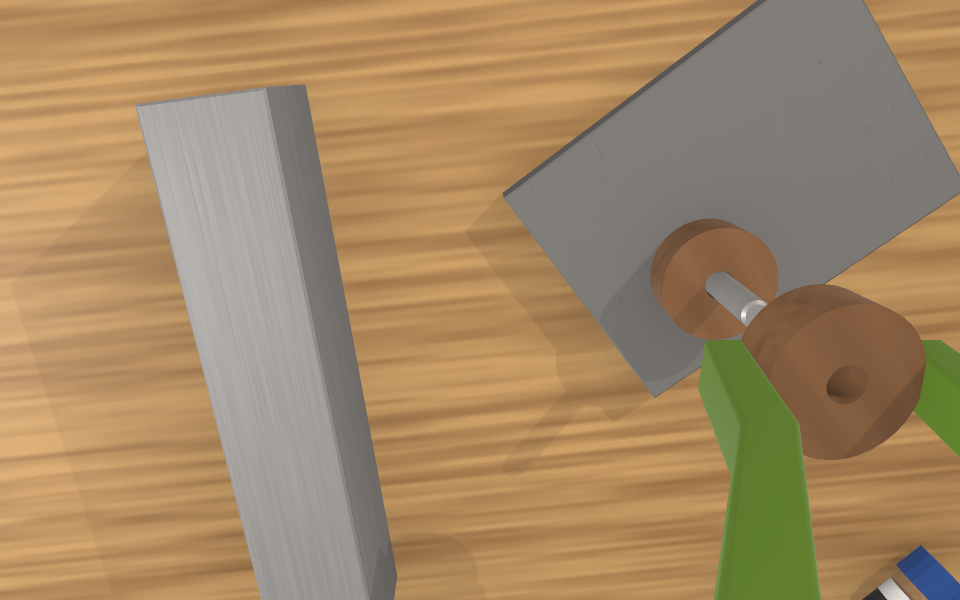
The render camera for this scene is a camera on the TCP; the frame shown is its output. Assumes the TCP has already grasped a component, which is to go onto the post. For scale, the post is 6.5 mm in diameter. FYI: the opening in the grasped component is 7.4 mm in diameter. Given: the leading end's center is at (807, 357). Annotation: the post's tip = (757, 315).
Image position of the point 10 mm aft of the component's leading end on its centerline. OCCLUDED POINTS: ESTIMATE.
(838, 379)
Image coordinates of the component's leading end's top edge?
(818, 283)
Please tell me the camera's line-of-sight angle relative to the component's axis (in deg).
38
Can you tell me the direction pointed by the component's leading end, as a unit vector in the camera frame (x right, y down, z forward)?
[-0.12, -0.30, 0.95]
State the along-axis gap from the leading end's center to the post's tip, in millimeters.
22.9
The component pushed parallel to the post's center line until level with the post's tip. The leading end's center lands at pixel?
(759, 318)
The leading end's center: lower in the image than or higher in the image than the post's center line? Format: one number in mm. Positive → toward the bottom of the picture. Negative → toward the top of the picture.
0.6
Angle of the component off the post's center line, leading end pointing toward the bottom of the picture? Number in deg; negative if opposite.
0
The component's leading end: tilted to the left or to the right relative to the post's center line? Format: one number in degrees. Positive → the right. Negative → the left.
-6
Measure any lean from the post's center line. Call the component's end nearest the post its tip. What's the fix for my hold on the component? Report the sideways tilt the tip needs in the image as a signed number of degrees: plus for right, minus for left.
6°
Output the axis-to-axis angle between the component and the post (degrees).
6
